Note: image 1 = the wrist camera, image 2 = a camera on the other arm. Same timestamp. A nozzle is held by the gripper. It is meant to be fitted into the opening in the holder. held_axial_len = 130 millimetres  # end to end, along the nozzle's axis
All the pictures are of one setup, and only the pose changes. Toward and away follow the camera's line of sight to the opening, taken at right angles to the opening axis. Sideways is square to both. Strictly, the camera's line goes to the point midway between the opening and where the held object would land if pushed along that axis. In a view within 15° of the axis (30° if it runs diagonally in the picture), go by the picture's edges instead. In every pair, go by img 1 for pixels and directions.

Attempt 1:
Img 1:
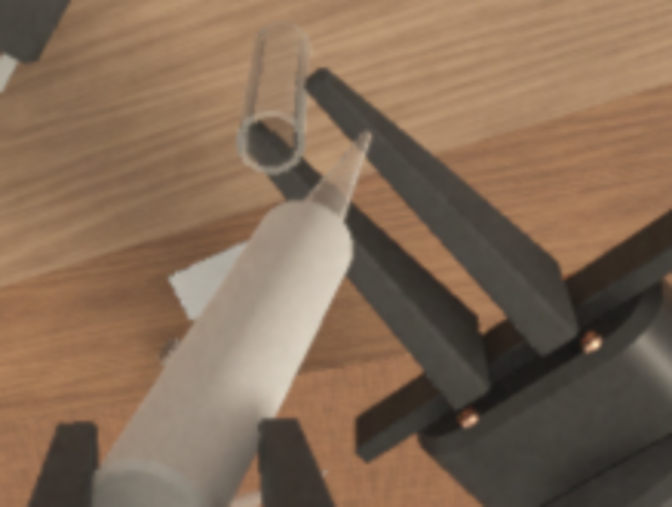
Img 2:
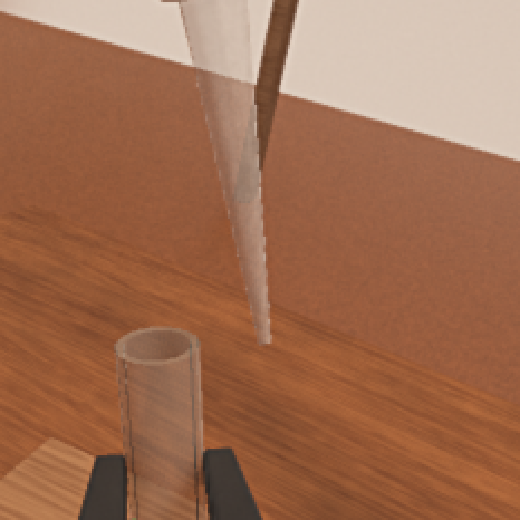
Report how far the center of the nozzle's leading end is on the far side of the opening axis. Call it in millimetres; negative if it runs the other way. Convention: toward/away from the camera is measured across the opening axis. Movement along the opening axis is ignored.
-3.9
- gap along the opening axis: 4.5 mm

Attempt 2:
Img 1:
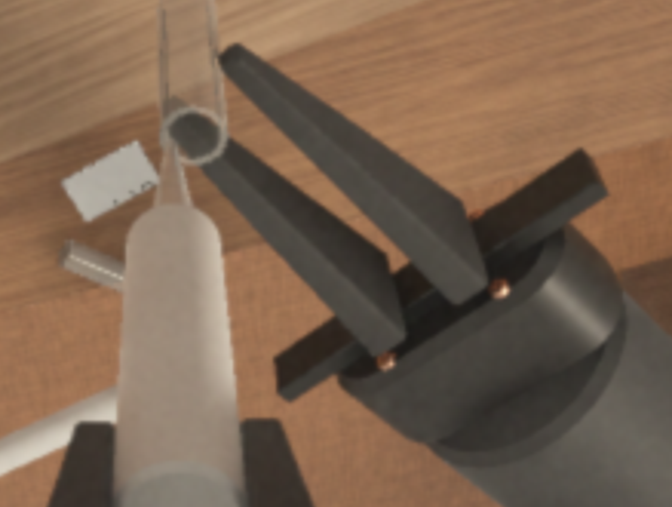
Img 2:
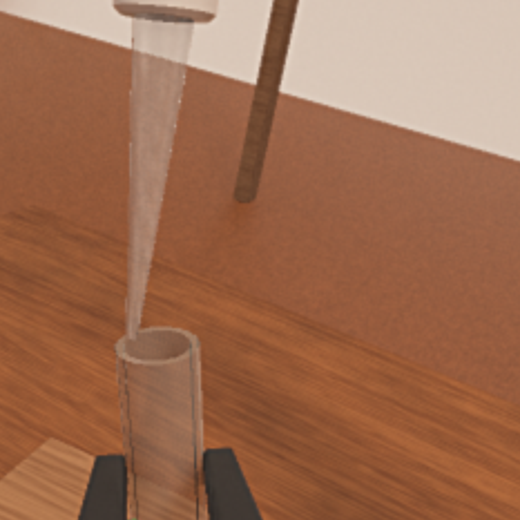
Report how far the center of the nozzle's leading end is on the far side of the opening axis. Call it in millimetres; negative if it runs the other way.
+1.1
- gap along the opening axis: 0.4 mm

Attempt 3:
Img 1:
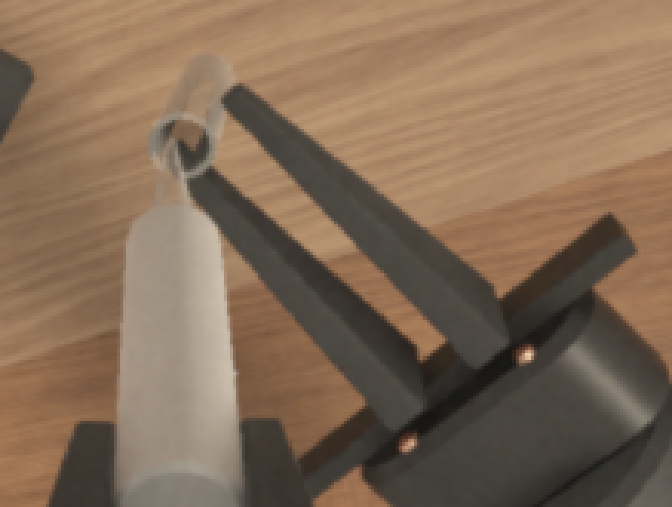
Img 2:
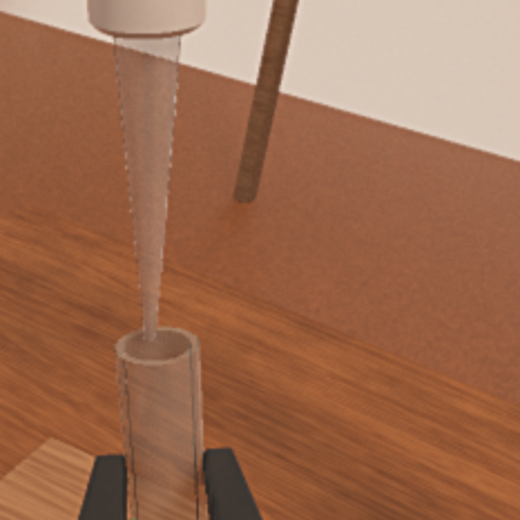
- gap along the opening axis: 0.3 mm

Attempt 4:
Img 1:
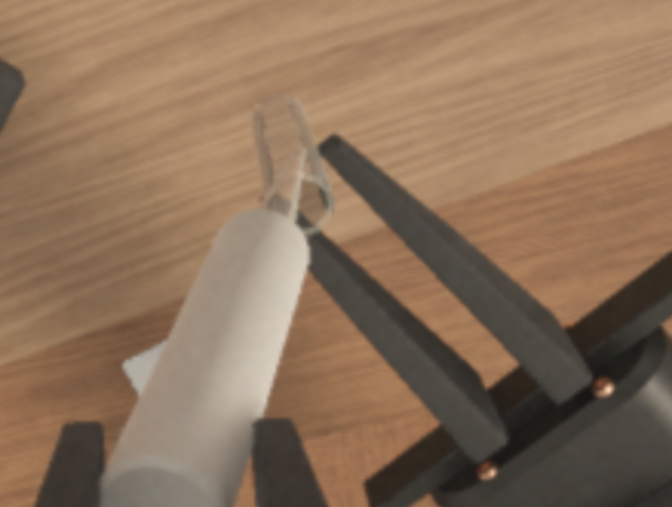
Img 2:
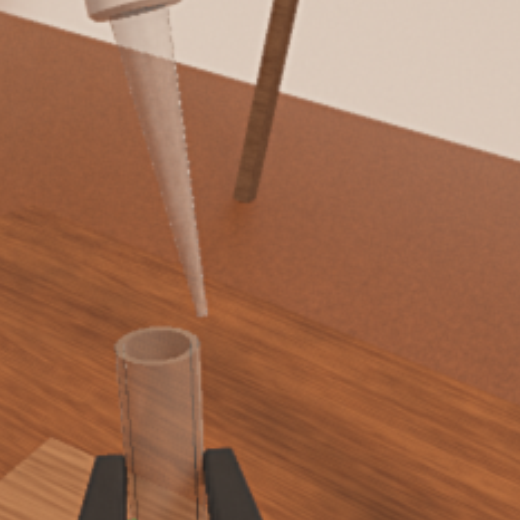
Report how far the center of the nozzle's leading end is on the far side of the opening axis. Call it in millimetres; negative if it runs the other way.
-12.2
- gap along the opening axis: 0.8 mm
